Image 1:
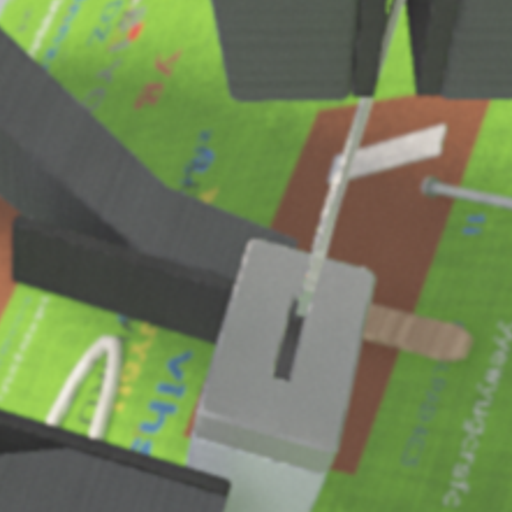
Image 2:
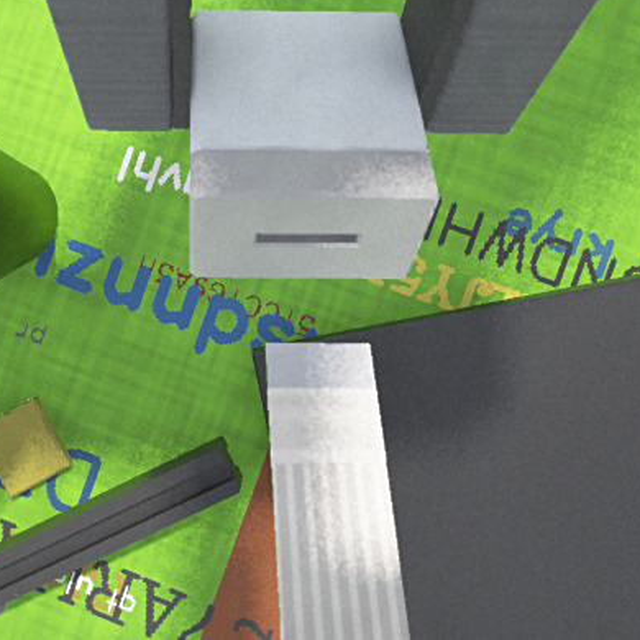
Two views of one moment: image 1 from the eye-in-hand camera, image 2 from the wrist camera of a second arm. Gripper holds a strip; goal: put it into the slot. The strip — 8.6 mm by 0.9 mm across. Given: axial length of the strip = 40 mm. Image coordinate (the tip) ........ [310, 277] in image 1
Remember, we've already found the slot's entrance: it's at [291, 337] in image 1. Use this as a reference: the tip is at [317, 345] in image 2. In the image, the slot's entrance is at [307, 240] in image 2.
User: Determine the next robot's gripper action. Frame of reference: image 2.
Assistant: It's lined up and straight, so slide it straight in.
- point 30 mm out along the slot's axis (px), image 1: [354, 139]
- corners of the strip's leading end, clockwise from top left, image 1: [315, 239], [324, 242], [305, 317], [296, 314]
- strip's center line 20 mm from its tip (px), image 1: [355, 134]
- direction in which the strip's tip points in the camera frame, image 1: [-0.13, 0.60, 0.79]
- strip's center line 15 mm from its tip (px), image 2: [335, 533]
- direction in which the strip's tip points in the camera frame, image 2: [0.00, -0.80, 0.61]
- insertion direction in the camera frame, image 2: [0.00, -0.80, 0.60]
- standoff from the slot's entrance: 1.06 cm
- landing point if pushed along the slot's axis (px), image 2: [307, 240]
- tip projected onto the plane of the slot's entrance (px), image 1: [291, 337]
